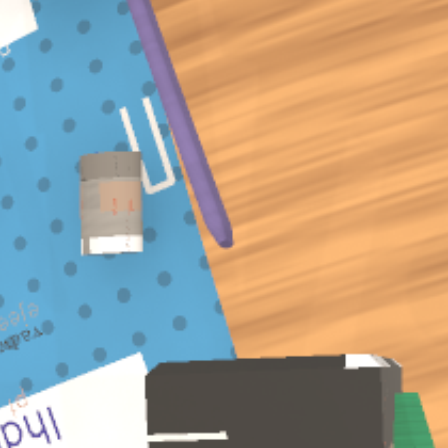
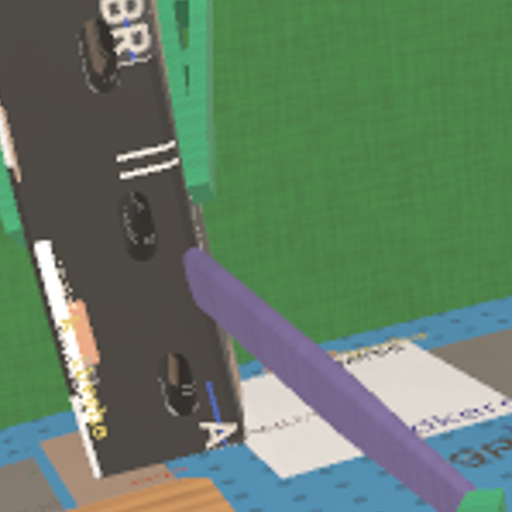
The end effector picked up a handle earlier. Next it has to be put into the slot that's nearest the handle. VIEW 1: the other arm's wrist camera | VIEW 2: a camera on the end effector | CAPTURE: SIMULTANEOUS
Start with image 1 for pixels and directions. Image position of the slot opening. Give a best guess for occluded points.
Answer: (277, 361)

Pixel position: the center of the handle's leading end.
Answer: (225, 244)

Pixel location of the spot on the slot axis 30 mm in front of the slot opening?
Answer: (273, 203)

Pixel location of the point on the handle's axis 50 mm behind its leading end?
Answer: (149, 31)

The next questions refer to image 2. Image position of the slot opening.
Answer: (137, 226)

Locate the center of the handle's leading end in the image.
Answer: (191, 269)

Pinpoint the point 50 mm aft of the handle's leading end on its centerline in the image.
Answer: (306, 370)

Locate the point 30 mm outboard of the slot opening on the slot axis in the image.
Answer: (130, 282)

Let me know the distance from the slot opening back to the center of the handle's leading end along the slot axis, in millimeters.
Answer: 23.0 mm

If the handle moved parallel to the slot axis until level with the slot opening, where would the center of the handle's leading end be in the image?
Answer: (191, 228)

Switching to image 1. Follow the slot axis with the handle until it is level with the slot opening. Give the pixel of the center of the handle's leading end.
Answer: (229, 363)

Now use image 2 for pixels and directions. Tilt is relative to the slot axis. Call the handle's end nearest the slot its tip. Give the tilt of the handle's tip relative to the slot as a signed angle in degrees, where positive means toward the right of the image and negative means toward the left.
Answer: -20°

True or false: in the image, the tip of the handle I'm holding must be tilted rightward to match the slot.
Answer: True

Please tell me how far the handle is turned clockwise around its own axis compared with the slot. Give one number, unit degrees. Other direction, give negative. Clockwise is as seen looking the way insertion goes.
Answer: 1

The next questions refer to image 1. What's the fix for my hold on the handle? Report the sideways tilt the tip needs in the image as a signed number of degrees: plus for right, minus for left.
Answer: -19°

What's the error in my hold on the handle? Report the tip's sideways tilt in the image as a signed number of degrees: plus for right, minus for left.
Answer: 19°

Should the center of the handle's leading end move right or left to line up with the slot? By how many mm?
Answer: right, 9.3 mm

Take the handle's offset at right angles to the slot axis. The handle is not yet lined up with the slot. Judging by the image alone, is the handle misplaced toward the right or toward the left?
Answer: Toward the left
